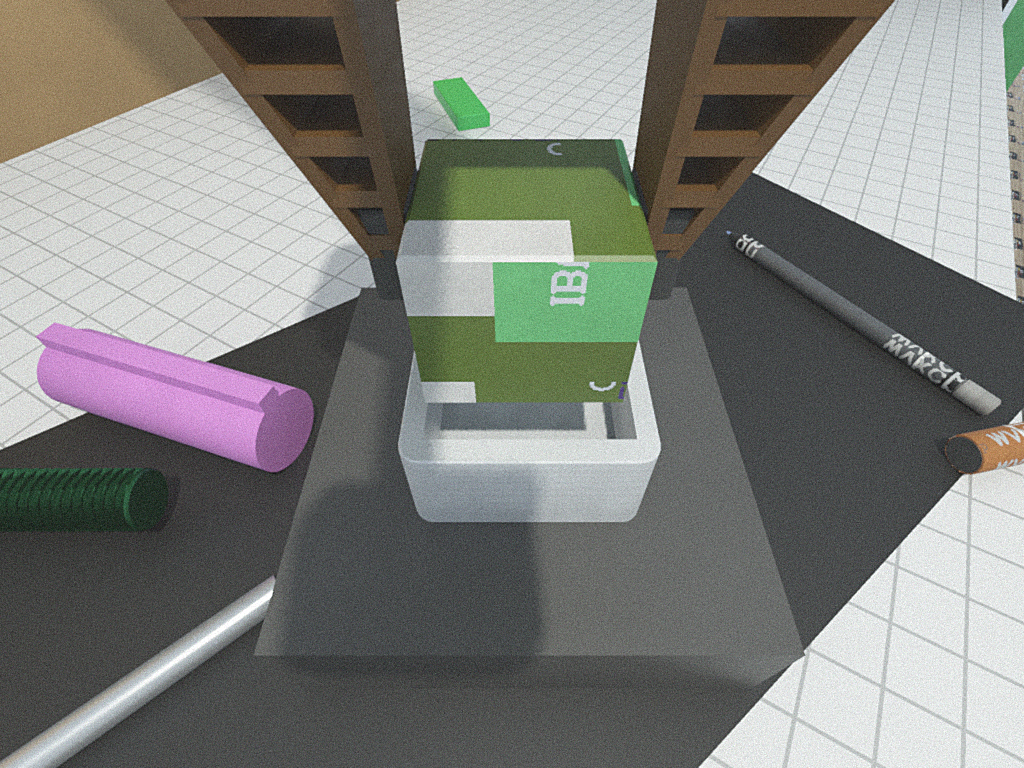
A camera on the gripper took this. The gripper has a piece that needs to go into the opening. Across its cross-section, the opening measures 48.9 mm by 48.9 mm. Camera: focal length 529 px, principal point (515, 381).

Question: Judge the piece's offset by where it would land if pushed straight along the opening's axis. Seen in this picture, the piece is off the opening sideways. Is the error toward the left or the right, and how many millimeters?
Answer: Toward the left, 1.5 mm
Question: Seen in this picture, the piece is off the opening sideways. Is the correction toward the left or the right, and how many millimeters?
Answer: Toward the right, 1.5 mm
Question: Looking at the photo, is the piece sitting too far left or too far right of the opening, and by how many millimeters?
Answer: Too far left, 1.5 mm
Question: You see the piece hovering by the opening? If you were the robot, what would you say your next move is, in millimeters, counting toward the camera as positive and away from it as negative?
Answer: +0.8 mm
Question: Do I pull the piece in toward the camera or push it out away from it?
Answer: Pull it in toward the camera, 0.8 mm.
